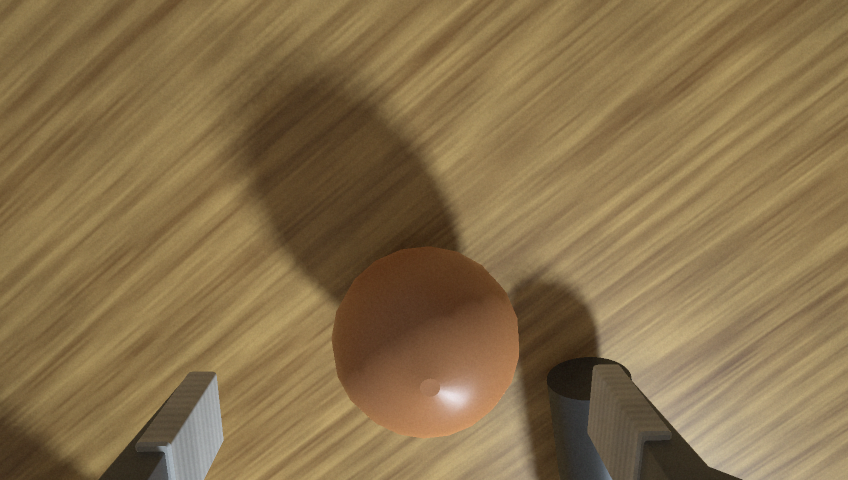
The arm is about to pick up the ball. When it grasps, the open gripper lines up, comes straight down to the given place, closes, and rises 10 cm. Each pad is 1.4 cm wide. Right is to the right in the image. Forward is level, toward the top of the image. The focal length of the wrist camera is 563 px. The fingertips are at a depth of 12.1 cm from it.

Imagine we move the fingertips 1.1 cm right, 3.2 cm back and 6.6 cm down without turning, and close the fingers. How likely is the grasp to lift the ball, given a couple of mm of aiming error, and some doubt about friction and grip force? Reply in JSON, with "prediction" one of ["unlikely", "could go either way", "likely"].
{"prediction": "likely"}
